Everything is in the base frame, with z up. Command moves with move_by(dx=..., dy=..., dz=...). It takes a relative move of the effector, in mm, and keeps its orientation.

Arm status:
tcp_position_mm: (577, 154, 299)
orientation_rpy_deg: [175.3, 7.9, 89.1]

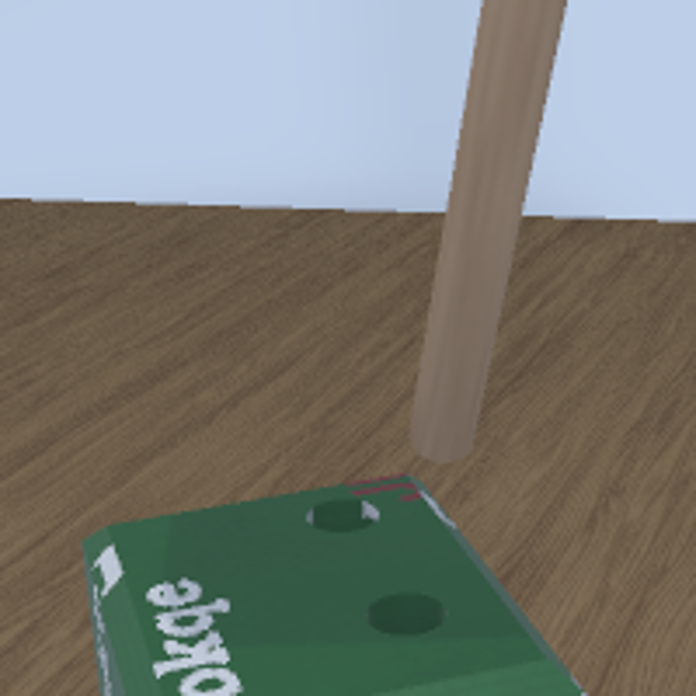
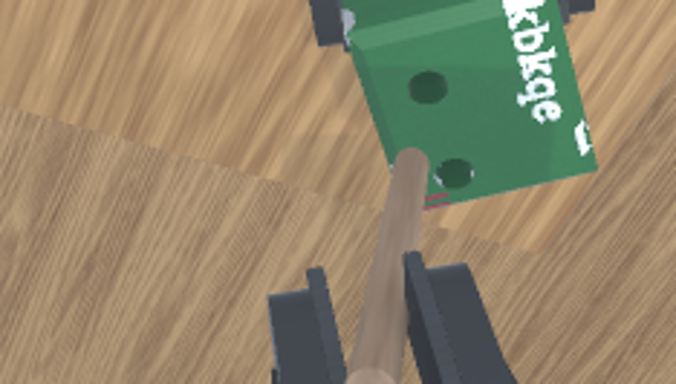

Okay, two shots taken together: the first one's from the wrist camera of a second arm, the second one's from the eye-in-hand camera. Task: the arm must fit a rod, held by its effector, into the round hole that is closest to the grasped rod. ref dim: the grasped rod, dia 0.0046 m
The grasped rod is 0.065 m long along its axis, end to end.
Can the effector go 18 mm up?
move_by(dx=0, dy=0, dz=18)

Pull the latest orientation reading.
[175.3, 7.9, 89.1]
